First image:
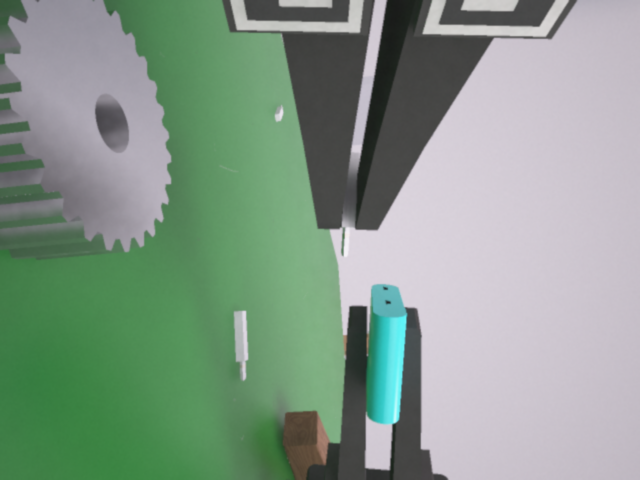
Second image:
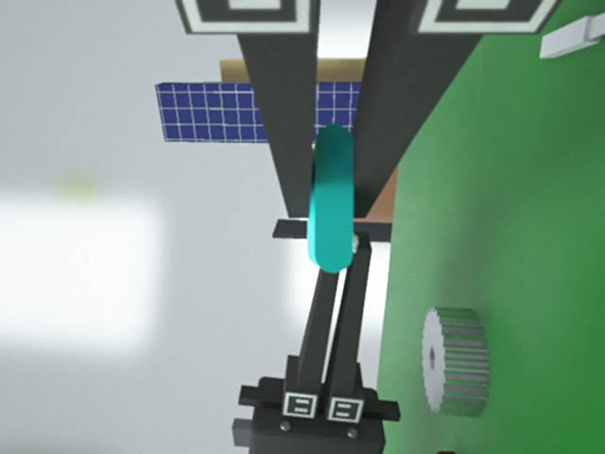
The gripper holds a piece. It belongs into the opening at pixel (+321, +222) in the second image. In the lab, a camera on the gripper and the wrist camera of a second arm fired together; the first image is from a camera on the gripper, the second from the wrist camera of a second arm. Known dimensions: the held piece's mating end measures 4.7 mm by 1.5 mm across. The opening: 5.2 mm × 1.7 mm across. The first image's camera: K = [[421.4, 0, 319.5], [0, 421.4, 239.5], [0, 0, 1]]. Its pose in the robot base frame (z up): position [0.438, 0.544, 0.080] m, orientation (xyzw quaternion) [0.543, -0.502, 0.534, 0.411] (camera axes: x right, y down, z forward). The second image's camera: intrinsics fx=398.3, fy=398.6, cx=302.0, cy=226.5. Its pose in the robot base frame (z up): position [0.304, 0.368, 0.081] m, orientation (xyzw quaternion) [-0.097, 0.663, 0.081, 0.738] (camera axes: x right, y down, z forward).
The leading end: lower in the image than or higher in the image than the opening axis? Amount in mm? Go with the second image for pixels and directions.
lower, 8.7 mm
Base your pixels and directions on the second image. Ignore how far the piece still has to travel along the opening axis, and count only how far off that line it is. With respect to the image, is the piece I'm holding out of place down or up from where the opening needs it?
down
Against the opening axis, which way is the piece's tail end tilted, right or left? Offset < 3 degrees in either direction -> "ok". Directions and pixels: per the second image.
ok
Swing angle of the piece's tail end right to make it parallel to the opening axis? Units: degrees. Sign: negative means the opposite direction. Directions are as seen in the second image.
0
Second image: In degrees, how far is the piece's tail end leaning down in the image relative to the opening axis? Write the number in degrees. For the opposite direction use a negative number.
-11
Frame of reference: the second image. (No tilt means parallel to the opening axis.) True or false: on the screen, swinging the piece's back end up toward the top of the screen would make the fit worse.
True
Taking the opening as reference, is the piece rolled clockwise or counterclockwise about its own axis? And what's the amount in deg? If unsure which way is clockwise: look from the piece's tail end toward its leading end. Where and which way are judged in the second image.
counterclockwise, 13 degrees
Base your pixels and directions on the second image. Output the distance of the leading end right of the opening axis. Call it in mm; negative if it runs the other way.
14.7
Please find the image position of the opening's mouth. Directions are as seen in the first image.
[388, 302]
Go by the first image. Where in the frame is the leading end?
[344, 256]
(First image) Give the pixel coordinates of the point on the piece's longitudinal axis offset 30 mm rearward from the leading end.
[350, 159]
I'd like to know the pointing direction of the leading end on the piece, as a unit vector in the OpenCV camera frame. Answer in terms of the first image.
[-0.07, 1.00, -0.03]
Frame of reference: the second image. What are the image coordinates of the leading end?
[355, 247]
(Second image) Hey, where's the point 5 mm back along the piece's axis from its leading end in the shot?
[353, 245]
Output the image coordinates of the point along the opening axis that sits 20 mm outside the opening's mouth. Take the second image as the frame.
[317, 225]
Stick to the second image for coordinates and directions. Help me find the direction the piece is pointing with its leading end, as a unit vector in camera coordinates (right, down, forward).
[0.05, 0.14, -0.99]
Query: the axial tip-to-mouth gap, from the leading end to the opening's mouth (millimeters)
16.1 mm
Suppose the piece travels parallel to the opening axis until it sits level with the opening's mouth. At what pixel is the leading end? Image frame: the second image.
[363, 247]
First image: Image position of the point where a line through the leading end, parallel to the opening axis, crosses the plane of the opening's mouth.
[342, 306]
